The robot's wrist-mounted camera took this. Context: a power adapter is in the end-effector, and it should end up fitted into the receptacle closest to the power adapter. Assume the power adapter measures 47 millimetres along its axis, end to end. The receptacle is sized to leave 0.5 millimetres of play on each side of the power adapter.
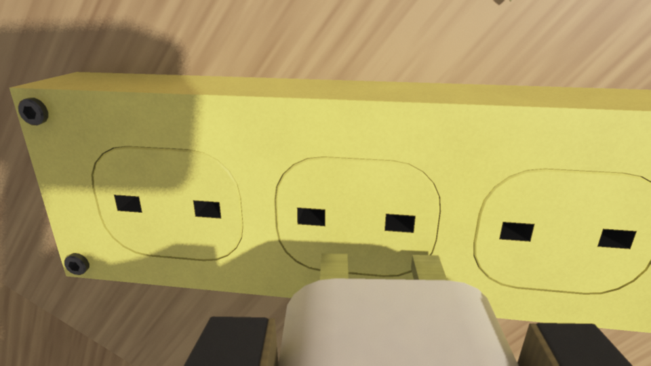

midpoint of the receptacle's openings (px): x=354, y=220
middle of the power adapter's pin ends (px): x=379, y=259
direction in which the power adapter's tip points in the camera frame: [0.02, -0.46, 0.89]
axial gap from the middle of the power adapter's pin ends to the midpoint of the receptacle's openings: 4.0 mm
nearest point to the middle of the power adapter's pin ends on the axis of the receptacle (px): x=353, y=228
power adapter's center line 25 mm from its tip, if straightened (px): x=376, y=334
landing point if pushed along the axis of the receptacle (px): x=379, y=250

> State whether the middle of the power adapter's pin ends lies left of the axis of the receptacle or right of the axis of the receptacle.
right

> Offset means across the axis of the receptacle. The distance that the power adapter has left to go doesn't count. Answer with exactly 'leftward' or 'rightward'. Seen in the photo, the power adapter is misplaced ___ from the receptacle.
rightward

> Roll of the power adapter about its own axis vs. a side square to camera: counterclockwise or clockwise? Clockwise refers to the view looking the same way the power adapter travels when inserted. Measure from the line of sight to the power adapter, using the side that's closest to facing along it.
clockwise

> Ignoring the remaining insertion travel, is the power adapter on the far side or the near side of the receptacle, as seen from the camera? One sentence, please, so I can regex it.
It is on the far side.

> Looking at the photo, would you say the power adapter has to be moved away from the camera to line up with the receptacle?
No

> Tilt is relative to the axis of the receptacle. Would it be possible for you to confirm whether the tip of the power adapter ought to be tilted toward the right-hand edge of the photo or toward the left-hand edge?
It ought to be tilted toward the right-hand edge.

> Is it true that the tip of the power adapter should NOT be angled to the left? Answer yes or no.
yes

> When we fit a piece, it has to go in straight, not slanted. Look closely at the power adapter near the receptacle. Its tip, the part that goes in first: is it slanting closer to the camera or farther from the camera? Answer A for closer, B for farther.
A
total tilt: 7 deg
